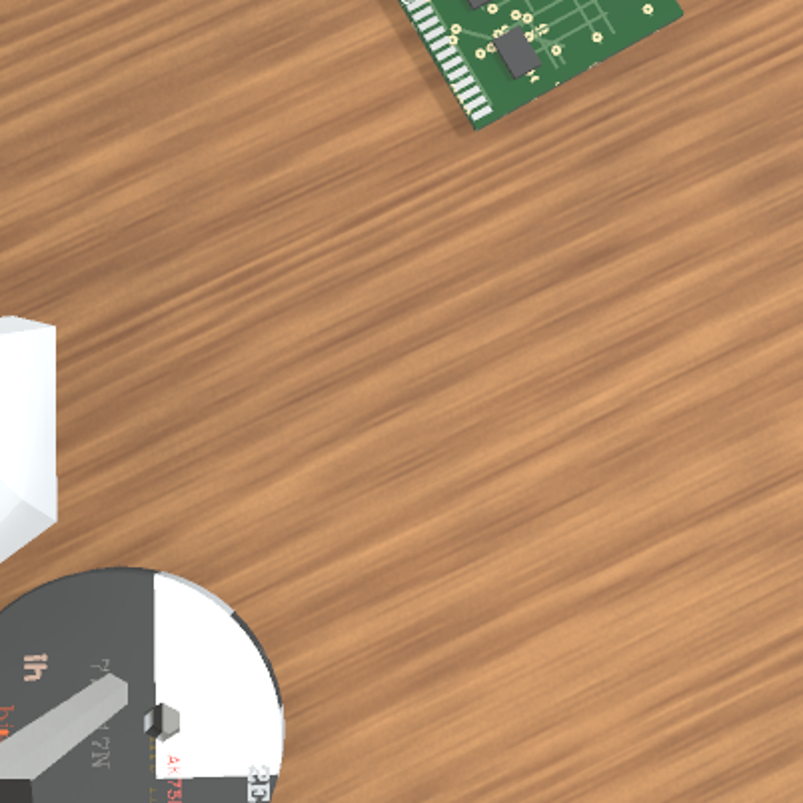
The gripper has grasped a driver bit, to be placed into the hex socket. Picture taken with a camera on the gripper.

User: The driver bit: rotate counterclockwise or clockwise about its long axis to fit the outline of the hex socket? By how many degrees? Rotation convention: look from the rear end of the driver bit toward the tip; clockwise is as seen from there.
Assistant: 0 degrees
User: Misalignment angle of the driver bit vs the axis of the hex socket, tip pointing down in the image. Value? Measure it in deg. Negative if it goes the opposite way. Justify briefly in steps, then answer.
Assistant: Tip at (110, 693)
30 mm back along its center line: (38, 745)
If it were straight, that would be at (48, 740)
The difference has a component of 4.2 px down in the image
At about 9.49 px/mm, that's 4.2 / 9.49 = 0.4 mm
Its rear end leans asin(0.4 / 30) = 1° that way, so its tip points up in the image
=> -1
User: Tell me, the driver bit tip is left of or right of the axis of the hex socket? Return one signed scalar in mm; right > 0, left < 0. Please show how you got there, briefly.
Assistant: Tip at (110, 693), hex socket at (162, 722)
Gap along the axis ≈ 23.0 mm
Pushed straight in, it lands at (143, 668)
Its miss has a component of 19.6 px left
Scale that way ≈ 6.4 px/mm
Offset = 19.6 / 6.4 = 3.1 mm
=> -3.1
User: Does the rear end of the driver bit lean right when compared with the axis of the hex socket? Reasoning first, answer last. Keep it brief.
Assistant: Tip at (110, 693)
30 mm back along its center line: (38, 745)
If it were straight, that would be at (48, 740)
The difference has a component of 9.7 px left
At about 9.4 px/mm, that's 9.7 / 9.4 = 1.0 mm
Its rear end leans asin(1.0 / 30) = 2° that way, so its tip points right
=> No
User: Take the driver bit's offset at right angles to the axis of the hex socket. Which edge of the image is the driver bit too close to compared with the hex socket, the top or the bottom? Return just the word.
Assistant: top
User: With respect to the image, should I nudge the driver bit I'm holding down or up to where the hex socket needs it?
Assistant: down
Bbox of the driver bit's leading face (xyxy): [93, 673, 128, 712]
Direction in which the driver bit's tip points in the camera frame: [0.01, 0.06, 1.00]
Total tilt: 2 degrees
